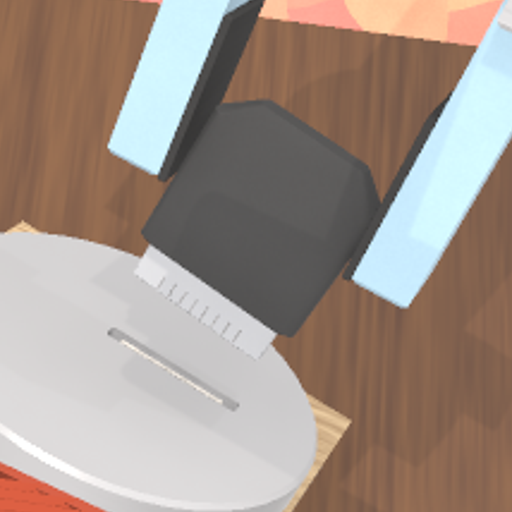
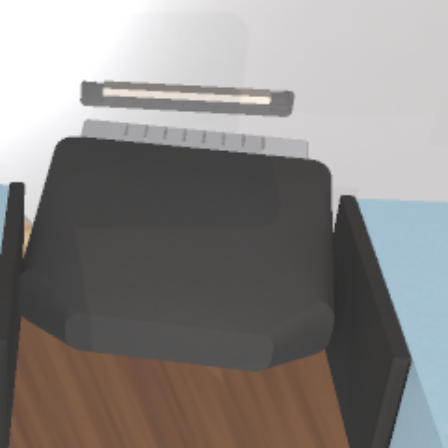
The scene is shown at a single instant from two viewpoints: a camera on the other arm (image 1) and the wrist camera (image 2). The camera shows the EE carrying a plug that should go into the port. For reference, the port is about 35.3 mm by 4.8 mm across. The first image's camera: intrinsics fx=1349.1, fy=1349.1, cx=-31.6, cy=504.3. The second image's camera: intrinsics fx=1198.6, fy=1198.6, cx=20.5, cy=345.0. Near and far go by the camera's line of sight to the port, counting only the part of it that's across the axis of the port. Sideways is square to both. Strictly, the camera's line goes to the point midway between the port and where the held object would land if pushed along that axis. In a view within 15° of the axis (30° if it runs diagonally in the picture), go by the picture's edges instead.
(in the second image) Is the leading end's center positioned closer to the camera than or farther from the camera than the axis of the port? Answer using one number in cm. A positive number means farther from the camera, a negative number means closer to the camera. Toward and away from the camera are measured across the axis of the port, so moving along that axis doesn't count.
-0.1

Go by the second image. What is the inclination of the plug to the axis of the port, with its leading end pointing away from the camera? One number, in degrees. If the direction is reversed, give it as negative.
-4

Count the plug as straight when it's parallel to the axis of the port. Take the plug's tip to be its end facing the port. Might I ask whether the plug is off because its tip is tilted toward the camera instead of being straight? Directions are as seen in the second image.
Yes

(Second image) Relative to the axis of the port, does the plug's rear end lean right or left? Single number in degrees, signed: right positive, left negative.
-5

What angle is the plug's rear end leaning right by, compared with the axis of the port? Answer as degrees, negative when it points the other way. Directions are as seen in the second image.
-5

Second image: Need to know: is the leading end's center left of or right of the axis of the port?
Right

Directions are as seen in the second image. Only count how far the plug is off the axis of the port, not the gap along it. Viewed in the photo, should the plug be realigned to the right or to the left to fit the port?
Left
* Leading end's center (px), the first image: [196, 314]
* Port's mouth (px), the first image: [172, 368]
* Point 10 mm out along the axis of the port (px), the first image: [190, 335]
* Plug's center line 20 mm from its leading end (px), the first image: [243, 243]
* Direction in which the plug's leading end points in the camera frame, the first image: [-0.42, 0.70, 0.58]
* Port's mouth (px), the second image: [186, 98]
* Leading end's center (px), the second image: [194, 140]
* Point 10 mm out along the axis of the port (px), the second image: [187, 126]
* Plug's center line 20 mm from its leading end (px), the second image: [184, 215]
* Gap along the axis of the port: 1.6 cm
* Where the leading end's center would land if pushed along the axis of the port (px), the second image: [192, 95]
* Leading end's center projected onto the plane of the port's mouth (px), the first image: [168, 367]

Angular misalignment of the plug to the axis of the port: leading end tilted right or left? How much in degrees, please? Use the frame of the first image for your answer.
5° left

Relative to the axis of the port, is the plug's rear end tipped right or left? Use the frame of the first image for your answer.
Right
